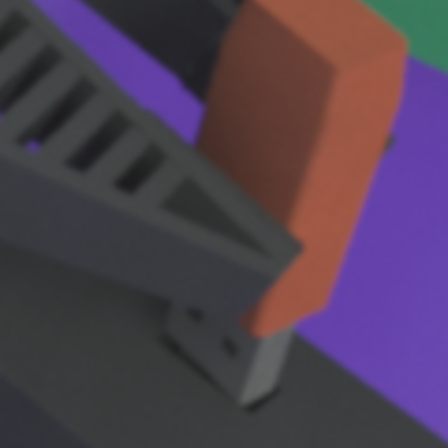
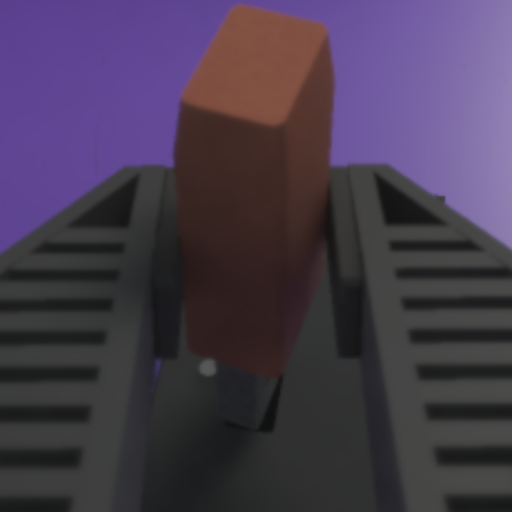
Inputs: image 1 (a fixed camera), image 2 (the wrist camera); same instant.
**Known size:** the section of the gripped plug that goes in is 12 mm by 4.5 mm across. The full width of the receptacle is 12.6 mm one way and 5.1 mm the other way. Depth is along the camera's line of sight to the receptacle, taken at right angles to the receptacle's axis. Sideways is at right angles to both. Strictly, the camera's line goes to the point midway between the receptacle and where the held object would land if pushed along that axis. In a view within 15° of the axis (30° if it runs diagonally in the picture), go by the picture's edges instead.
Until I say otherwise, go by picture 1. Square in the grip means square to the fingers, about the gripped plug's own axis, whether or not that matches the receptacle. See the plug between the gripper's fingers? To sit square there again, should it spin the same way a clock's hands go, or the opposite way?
It should spin the opposite way to a clock's hands, by 20°.
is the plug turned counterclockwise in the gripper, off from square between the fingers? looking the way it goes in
no
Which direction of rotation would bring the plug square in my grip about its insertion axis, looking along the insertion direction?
Counterclockwise
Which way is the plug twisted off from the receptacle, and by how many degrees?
Clockwise, 11°
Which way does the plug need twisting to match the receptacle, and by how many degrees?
Counterclockwise, 11°
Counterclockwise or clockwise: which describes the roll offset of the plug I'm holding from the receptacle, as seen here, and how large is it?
Clockwise, 11°.
